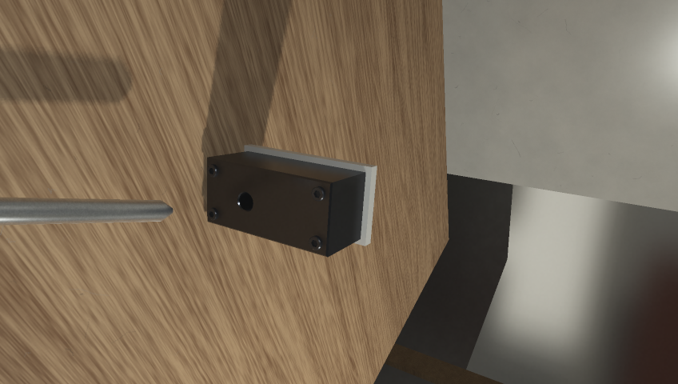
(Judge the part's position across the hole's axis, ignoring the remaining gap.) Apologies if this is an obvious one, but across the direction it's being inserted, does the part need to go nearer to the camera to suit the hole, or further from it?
further
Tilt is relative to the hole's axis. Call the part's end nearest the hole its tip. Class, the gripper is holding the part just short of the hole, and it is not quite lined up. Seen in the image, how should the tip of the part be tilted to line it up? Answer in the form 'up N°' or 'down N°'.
up 12°
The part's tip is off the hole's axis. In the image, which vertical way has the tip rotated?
Down
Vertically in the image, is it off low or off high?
High
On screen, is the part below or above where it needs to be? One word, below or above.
above
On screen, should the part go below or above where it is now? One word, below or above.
below
